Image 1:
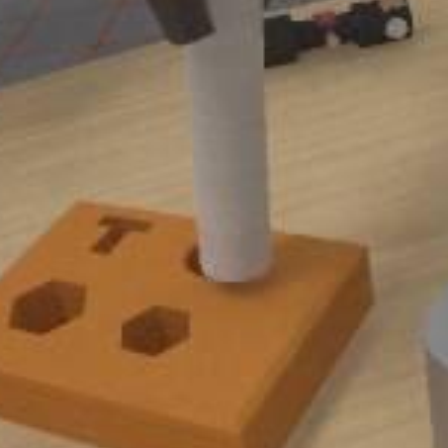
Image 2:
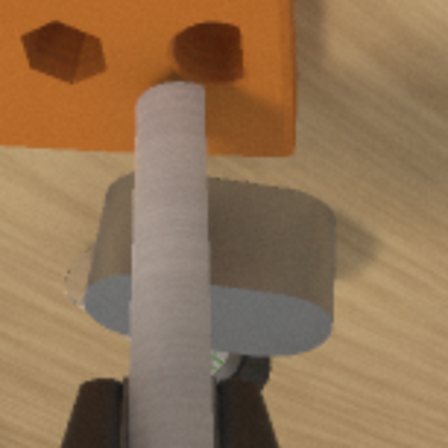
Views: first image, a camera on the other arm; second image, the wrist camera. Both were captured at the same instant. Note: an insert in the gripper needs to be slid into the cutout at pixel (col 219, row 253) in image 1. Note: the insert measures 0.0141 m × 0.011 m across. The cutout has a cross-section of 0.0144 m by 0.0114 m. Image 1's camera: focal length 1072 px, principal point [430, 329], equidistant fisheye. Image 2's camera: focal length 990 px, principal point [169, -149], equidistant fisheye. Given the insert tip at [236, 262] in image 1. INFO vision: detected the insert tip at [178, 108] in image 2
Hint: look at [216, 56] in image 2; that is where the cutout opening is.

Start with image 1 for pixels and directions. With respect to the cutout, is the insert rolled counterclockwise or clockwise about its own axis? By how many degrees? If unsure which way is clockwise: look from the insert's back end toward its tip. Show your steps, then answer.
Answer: Across its tip, its midline runs from [208, 253] to [266, 272]
Matched to the cutout, that would run from [206, 255] to [268, 270]
So it's rolled about 7° clockwise
Final answer: Clockwise, 7 degrees
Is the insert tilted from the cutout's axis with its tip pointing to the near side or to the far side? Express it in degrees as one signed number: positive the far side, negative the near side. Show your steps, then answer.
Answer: If it were straight, the insert would be seen about 55° from end-on
It's seen about 59° from end-on
Its back end leans 59 - 55 = 4° to the far side, so its tip points to the near side
Final answer: -4
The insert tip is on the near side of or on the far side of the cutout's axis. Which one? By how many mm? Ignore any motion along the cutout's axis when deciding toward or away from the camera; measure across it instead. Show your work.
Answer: Image 1: tip at [236, 262], cutout at [219, 253]
Image 2: tip at [178, 108], cutout at [216, 56]
Let g be the gap along the axis, d the offset away from image 1's camera, and s the offset to the right in image 1
s ≈ 3.1 mm
In image 1 it looks -2.6 mm out along the axis: 0.83 g + 0.56 d = -2.6
In image 2 it looks 9.3 mm out along the axis: 0.73 g - 0.49 d + 0.48 s = 9.3
Solving: g = 3.8 mm, d = -10.3 mm
Final answer: Near side, 10.3 mm
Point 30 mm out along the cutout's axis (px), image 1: [191, 126]
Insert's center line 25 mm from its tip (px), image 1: [229, 146]
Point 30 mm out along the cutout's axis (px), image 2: [196, 209]
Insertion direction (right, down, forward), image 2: [0.13, -0.57, 0.81]
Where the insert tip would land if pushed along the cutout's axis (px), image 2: [181, 90]
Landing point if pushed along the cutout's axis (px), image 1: [240, 278]
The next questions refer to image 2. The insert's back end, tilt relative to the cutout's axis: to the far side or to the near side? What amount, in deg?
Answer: Far side, 2 degrees
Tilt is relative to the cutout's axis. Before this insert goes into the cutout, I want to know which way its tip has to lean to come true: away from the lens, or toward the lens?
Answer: Away from the lens
